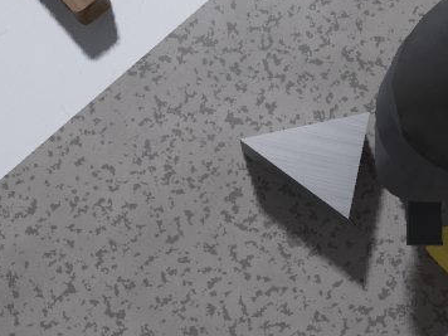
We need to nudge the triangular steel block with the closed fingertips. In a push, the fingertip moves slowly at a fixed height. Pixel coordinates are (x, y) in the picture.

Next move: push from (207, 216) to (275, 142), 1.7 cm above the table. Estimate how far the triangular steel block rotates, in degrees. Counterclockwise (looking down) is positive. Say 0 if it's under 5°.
-28
